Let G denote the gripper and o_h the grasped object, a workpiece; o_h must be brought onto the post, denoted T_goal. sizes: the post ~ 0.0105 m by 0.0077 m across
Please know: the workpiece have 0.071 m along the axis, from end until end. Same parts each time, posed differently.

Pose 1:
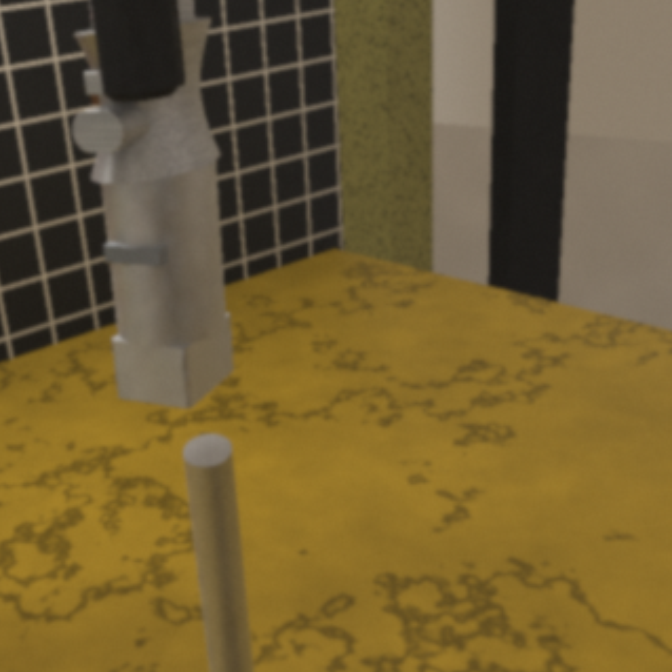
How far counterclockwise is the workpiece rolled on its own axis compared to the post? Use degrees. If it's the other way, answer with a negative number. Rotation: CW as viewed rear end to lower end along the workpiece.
-25
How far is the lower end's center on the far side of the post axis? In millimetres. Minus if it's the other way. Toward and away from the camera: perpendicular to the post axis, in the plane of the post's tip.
0
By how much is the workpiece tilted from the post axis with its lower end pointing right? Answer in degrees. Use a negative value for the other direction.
-2
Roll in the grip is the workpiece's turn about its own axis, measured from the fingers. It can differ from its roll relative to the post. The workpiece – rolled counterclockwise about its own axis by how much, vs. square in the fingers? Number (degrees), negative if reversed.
-25
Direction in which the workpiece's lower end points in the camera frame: [0.09, 0.92, 0.37]
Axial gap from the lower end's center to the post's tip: 12 mm

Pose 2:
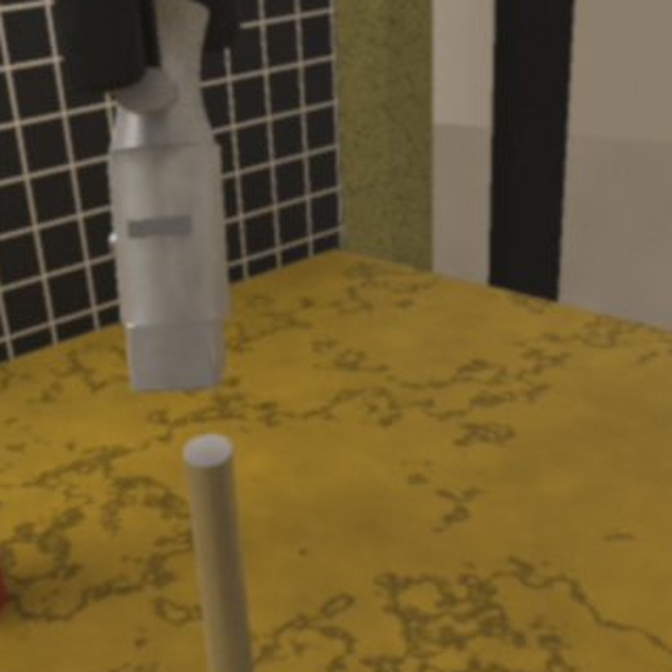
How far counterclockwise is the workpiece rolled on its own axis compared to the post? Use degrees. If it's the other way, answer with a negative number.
-3
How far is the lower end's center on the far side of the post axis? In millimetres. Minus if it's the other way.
-3
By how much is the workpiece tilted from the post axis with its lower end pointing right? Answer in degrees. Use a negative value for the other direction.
-3
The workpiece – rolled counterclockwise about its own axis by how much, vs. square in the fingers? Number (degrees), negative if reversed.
16
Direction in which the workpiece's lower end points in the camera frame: [0.07, 0.98, 0.16]
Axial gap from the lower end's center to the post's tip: 14 mm

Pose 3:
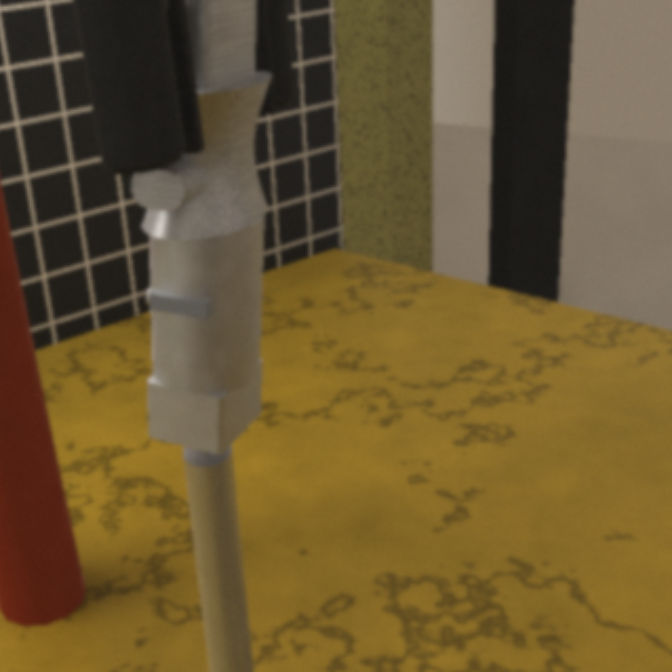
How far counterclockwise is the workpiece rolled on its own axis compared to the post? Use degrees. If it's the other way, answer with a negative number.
-24
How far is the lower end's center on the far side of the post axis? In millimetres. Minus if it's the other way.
0
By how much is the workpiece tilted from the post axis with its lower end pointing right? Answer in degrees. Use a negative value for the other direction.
-6
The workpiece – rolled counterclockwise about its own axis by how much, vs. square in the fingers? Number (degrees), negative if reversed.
0
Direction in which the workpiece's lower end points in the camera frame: [0.02, 0.91, 0.42]
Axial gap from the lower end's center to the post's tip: 4 mm

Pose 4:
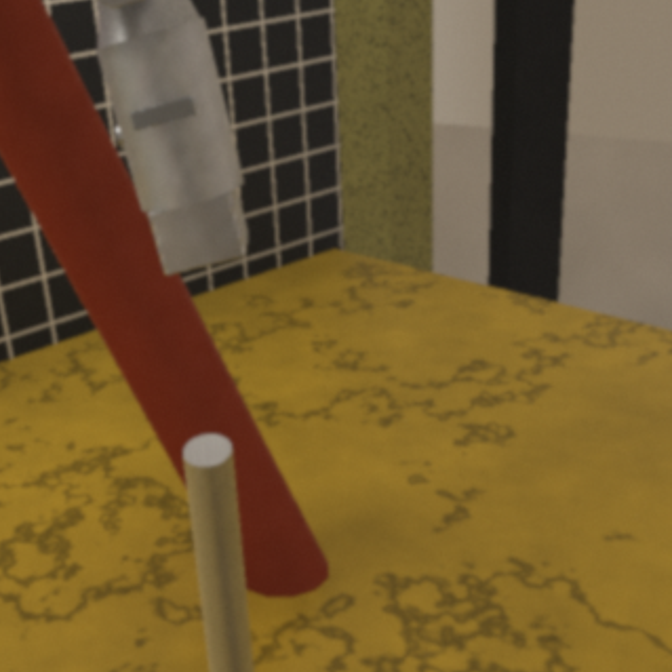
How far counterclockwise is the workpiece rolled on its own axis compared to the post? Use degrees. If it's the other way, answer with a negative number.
-1
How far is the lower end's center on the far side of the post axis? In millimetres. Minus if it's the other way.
10
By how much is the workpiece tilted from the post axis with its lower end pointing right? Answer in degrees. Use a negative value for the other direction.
9
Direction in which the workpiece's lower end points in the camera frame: [0.27, 0.91, 0.32]
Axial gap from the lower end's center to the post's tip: 28 mm

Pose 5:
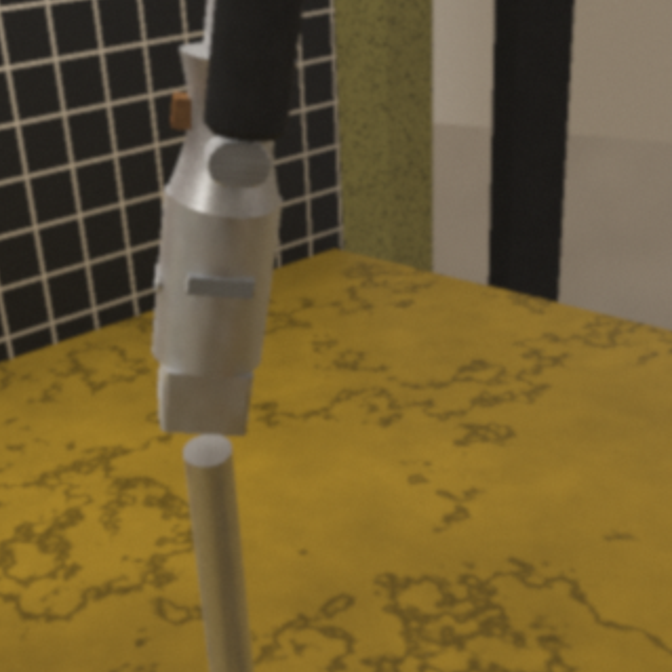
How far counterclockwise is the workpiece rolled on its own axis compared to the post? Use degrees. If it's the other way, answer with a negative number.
6
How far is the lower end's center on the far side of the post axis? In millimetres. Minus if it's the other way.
-2
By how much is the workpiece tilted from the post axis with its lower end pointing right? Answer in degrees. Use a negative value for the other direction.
-11
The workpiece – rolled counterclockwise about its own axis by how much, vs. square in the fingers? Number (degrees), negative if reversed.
4
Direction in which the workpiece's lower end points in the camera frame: [-0.08, 0.91, 0.41]
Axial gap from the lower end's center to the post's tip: 8 mm

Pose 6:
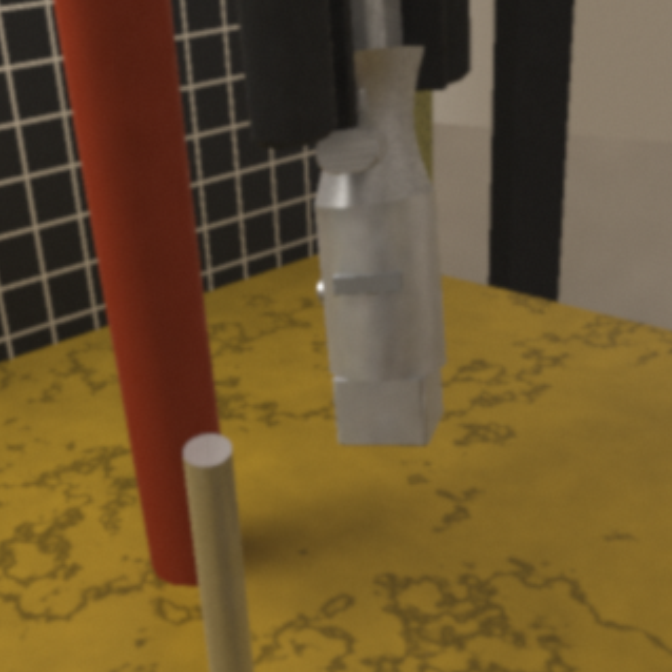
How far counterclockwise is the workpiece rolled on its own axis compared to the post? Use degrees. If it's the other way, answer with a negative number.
-18
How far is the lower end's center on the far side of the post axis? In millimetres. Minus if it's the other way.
-6
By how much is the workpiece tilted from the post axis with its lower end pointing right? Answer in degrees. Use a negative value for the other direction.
2
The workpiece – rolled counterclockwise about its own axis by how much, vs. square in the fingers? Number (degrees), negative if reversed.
19
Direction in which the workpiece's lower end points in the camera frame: [0.13, 0.96, 0.23]
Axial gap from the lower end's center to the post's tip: 5 mm

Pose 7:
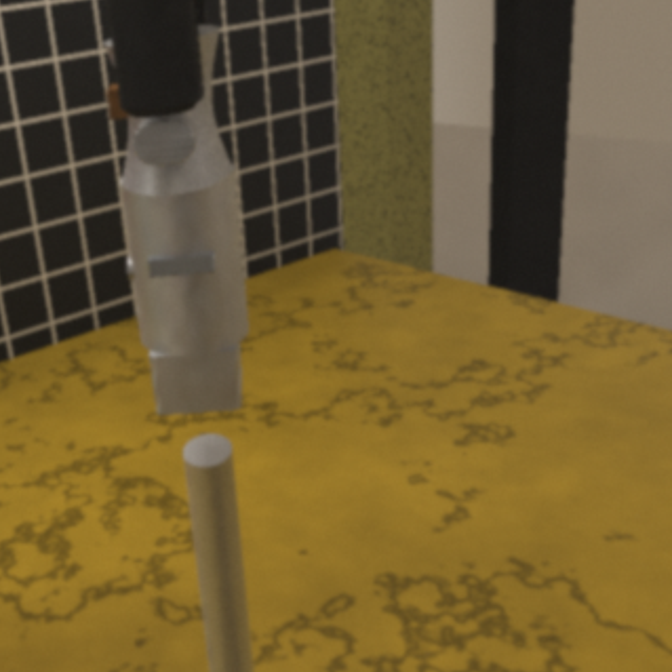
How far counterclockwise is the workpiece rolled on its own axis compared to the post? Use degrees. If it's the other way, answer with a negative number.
0
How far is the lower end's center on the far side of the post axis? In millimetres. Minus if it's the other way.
0
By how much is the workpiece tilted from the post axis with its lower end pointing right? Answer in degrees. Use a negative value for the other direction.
0
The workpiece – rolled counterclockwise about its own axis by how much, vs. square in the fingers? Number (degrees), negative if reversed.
0
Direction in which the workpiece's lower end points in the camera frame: [0.12, 0.91, 0.39]
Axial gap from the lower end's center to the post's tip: 10 mm

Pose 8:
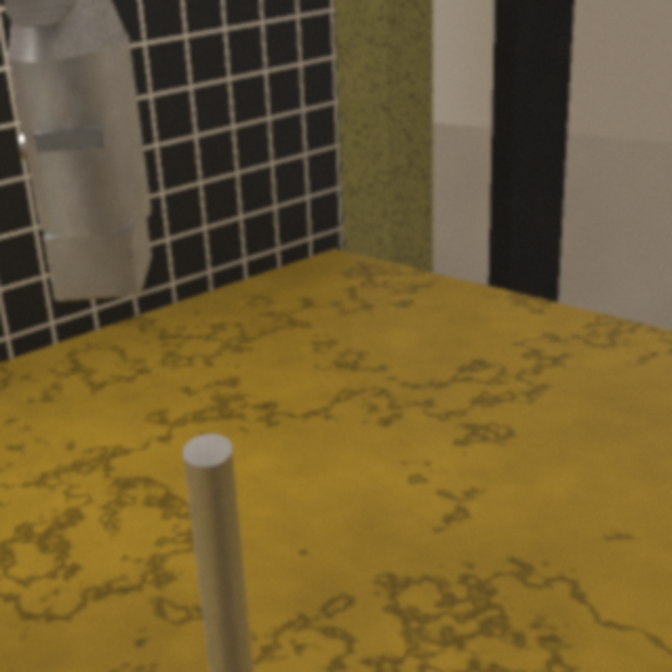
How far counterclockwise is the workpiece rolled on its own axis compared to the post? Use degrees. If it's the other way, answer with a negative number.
-1
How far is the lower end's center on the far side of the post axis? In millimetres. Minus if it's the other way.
3
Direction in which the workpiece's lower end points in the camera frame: [0.12, 0.88, 0.46]
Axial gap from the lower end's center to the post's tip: 29 mm
